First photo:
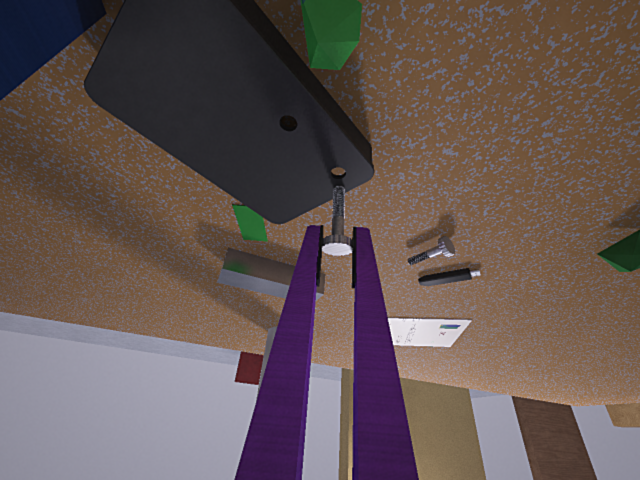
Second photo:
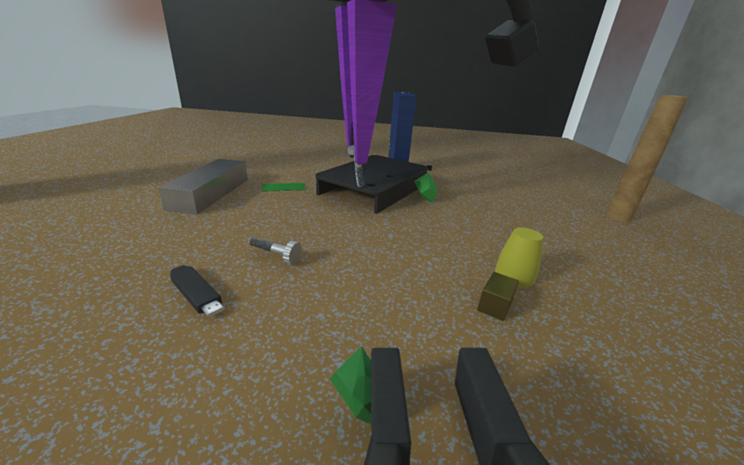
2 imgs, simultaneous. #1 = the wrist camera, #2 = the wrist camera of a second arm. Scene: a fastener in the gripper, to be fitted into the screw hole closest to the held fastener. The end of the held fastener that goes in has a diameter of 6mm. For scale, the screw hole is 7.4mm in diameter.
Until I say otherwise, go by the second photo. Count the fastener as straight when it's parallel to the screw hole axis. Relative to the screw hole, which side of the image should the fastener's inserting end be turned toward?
Left
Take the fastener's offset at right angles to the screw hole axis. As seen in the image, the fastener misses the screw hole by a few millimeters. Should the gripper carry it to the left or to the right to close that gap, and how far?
To the right, 9.1 mm
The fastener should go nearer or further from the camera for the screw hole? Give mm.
Further, 4.0 mm.
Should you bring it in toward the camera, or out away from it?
Out away from it
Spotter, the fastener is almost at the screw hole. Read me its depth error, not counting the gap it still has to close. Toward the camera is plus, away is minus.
+4.0 mm
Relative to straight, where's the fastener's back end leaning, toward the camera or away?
It's leaning toward the camera.
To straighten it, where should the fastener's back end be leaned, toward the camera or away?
It should be leaned away from the camera.
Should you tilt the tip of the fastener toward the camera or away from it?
toward
